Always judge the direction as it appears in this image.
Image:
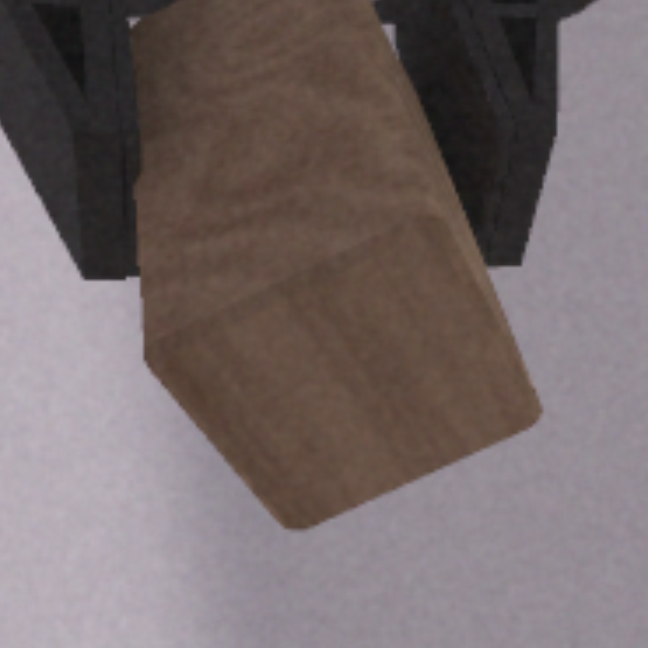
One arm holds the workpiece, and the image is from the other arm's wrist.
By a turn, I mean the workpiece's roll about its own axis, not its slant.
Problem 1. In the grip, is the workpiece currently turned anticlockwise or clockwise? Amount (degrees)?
30 deg anticlockwise
